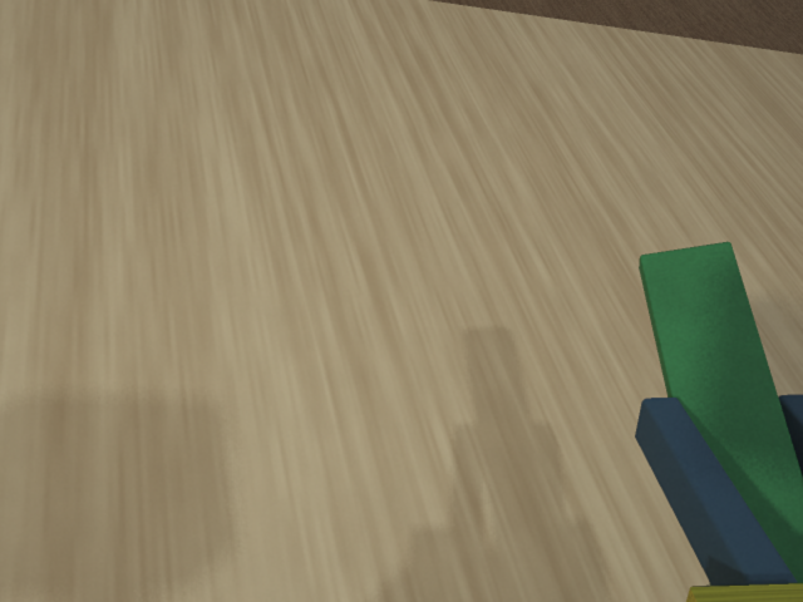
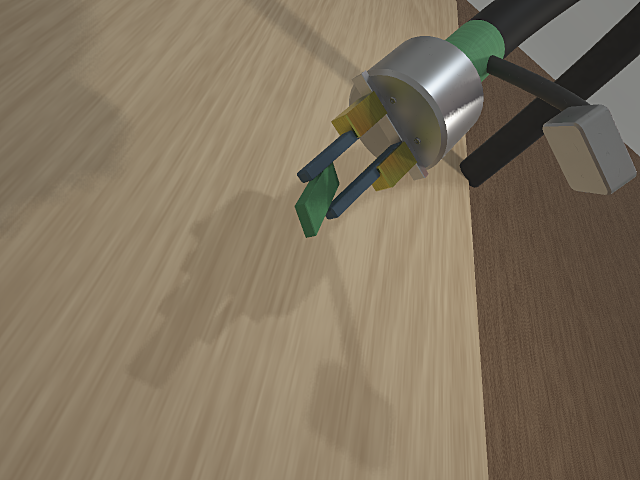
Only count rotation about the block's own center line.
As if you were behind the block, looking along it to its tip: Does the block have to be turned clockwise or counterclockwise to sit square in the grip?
Clockwise

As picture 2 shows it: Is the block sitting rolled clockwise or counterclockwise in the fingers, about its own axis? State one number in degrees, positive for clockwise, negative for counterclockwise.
+16

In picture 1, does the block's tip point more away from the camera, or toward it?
Away

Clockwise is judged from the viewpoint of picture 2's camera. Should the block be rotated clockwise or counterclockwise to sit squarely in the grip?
Counterclockwise

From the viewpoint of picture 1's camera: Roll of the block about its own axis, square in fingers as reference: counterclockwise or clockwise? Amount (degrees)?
16° counterclockwise
